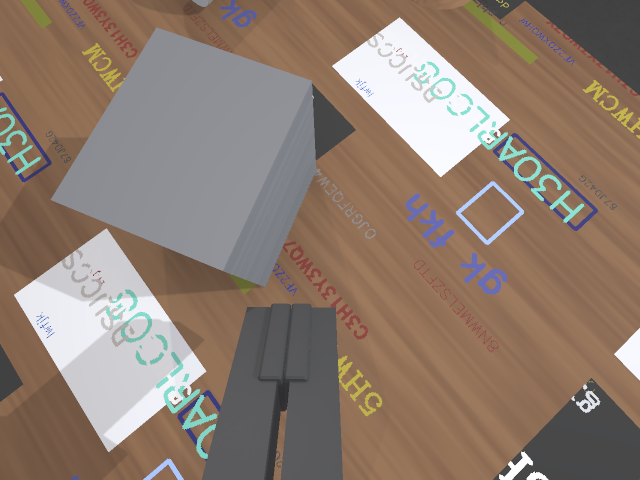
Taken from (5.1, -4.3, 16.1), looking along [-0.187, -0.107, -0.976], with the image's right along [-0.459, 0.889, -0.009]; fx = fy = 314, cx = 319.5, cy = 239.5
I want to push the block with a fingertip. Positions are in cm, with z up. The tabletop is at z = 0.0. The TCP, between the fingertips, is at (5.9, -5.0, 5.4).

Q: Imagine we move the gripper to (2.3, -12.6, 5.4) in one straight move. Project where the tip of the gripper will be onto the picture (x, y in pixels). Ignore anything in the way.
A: (161, 139)

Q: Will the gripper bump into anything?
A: Yes.

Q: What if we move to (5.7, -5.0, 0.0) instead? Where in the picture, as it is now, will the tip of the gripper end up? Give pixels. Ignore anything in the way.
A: (304, 313)

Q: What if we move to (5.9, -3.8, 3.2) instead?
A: (325, 334)

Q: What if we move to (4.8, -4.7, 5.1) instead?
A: (316, 297)

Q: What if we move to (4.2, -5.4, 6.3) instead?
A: (305, 267)

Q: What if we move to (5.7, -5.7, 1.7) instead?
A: (289, 306)

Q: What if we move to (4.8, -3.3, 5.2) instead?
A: (352, 315)

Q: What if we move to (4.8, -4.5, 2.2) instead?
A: (323, 300)
